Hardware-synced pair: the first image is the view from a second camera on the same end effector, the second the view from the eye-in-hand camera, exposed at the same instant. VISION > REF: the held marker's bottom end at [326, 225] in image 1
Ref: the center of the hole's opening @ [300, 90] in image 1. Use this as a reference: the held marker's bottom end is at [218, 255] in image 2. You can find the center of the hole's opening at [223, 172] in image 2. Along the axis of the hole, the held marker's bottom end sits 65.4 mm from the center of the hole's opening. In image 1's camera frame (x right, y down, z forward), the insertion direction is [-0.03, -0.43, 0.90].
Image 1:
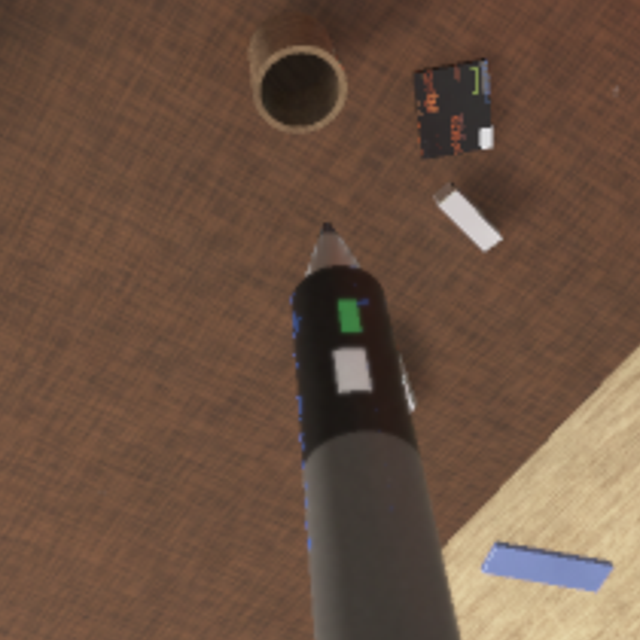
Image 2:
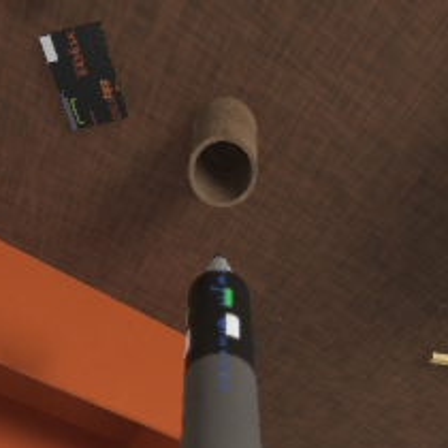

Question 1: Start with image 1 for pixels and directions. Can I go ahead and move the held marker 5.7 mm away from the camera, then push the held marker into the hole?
Not yet. That move goes the wrong way. Swing the held marker's rear end 3.2° right and 4.1° towards the camera, pivoting on its leading end. Shift the held marker 5.7 mm towards the camera. Then guide it straight in.
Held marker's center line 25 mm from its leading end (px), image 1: [337, 301]
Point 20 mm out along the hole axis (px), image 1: [307, 118]
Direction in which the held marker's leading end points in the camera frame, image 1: [0.00, -0.50, 0.86]
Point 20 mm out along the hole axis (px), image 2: [221, 199]
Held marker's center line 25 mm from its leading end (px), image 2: [218, 298]
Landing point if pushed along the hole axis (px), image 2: [223, 156]
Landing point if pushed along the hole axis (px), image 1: [298, 110]
